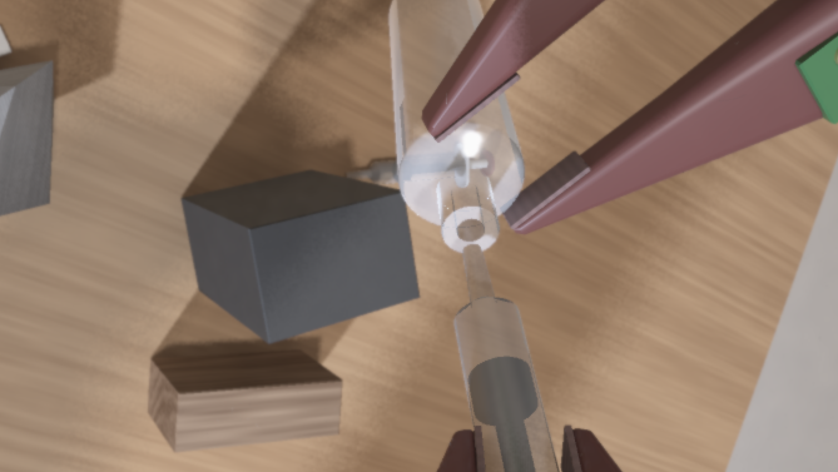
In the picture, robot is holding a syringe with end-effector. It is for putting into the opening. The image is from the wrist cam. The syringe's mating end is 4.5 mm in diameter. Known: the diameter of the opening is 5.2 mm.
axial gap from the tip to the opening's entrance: 4 mm
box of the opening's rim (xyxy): [456, 218, 484, 241]
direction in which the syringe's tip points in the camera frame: [-0.13, -0.68, 0.73]
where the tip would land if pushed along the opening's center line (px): (469, 237)
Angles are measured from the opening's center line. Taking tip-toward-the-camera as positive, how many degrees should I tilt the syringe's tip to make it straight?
-10 degrees
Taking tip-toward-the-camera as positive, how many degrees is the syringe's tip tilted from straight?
10 degrees
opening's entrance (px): (470, 230)
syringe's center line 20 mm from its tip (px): (491, 339)
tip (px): (472, 250)
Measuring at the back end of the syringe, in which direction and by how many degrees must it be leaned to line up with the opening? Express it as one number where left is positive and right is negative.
+2°
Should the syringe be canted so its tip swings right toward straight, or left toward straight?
Right
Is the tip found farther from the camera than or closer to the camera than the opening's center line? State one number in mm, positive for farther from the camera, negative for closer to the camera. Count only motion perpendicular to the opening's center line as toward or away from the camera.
2
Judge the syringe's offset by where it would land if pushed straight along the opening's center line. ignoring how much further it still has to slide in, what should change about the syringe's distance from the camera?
make it closer
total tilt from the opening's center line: 11 degrees
